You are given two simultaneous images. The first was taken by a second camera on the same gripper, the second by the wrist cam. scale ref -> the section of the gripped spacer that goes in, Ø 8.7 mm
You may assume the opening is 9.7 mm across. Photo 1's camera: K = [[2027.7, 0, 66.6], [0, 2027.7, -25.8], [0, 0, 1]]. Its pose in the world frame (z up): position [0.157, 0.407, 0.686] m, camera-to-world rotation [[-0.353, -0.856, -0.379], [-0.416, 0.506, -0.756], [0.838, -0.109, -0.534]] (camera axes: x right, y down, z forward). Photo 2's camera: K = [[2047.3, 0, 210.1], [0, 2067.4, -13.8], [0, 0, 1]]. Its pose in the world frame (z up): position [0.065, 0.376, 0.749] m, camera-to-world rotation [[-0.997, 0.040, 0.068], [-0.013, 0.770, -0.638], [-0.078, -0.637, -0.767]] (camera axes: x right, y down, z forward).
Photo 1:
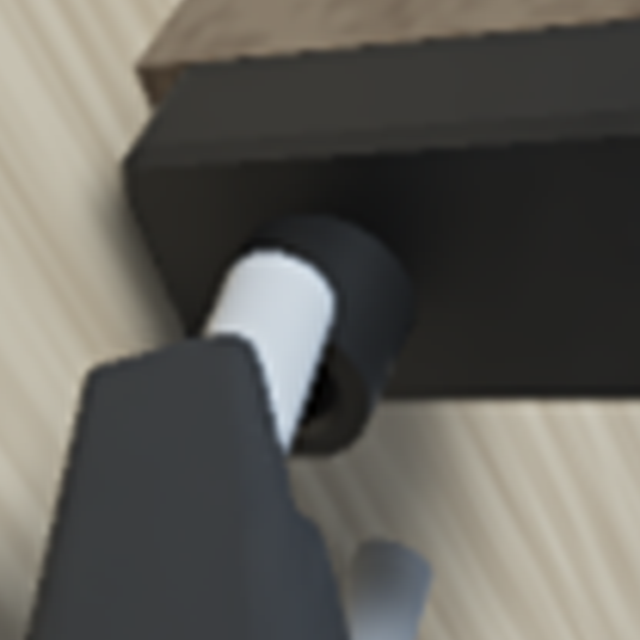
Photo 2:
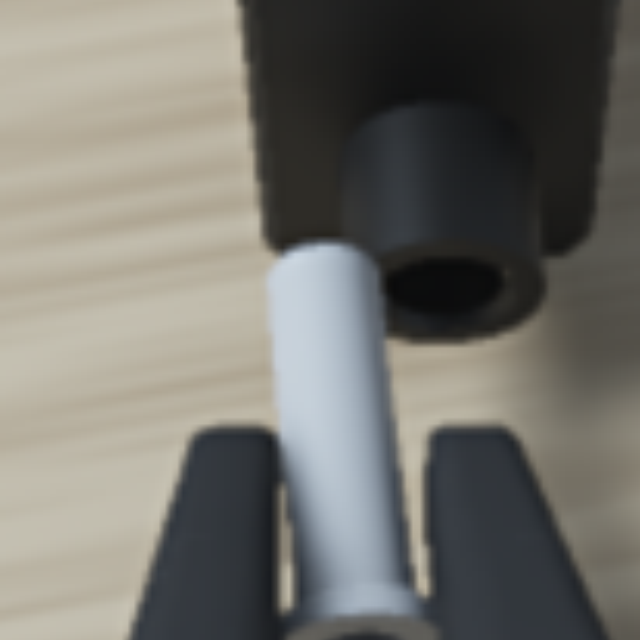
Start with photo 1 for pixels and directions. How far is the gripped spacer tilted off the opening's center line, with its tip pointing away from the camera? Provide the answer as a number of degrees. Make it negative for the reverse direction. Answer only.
-0.3
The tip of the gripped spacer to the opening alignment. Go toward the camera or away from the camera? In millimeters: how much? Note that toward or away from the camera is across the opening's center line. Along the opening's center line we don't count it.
away, 9.9 mm
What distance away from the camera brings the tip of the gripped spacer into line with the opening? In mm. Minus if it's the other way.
+9.9
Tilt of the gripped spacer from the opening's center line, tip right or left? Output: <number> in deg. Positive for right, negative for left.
-5.5
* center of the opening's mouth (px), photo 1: (276, 385)
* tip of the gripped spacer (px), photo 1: (279, 296)
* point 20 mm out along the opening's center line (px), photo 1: (187, 560)
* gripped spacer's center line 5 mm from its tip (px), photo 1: (263, 339)
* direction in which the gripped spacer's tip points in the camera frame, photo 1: [0.33, -0.55, 0.77]
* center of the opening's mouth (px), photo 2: (445, 294)
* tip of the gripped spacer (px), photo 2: (323, 279)
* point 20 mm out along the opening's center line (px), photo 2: (461, 531)
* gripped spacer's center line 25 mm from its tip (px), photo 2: (353, 573)
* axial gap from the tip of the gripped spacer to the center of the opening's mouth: 0.6 mm
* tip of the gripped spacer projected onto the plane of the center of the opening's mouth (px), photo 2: (322, 272)
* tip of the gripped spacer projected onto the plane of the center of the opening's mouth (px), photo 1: (282, 292)
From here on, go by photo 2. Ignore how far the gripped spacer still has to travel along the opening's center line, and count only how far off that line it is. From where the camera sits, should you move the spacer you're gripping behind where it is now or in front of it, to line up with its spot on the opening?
Behind
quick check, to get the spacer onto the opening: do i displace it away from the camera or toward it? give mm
away from the camera, 4.0 mm
